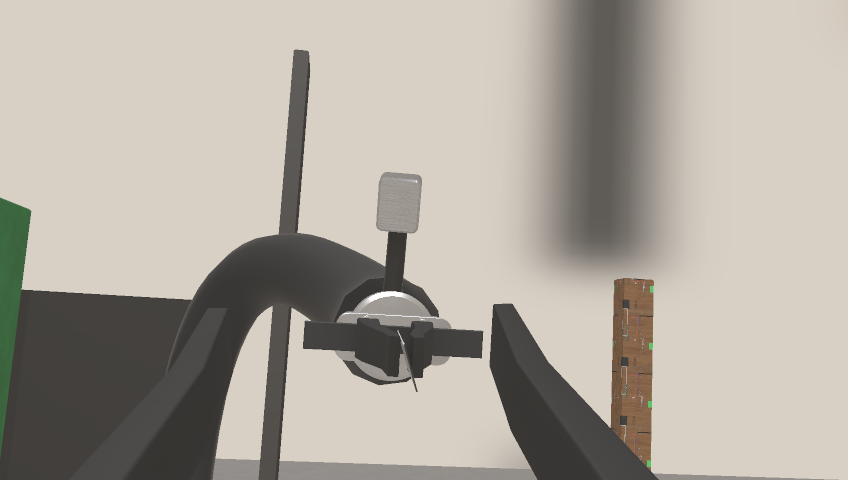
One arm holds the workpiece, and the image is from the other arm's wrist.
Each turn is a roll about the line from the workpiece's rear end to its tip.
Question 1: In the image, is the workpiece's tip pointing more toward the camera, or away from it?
Toward

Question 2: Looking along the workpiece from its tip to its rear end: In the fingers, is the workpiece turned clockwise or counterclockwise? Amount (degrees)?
19° counterclockwise
